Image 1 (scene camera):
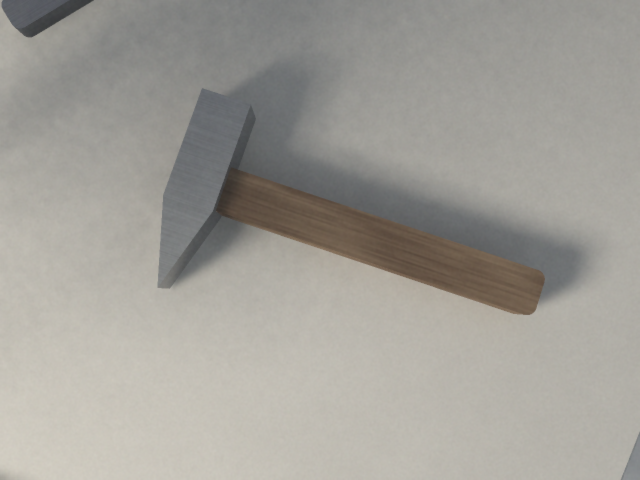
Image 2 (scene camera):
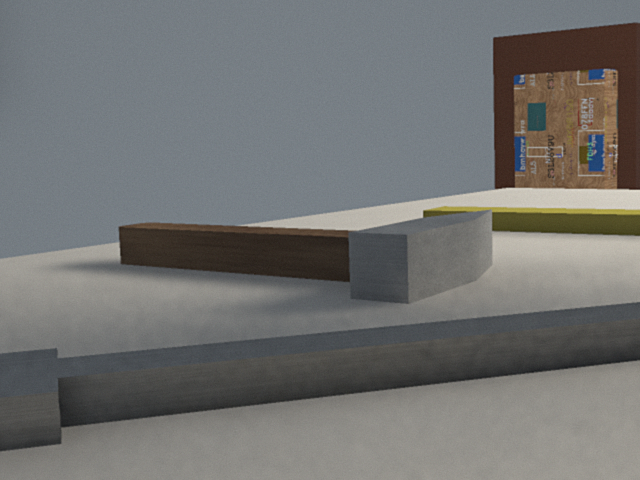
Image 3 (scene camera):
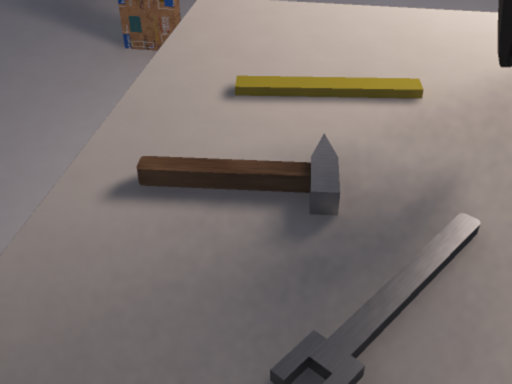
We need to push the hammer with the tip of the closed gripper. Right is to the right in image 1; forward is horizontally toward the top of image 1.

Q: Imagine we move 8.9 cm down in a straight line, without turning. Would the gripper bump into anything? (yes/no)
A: yes
